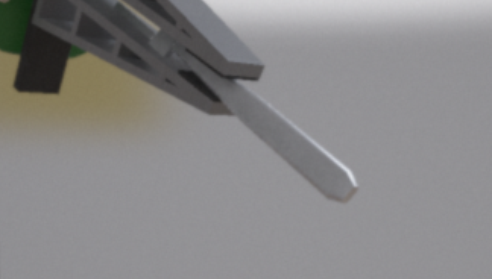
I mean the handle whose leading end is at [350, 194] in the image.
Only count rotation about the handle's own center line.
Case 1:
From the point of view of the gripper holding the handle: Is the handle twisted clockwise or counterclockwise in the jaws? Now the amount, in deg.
27 degrees counterclockwise

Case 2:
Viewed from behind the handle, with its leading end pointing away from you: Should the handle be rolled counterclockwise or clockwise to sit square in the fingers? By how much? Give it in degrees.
27 degrees clockwise
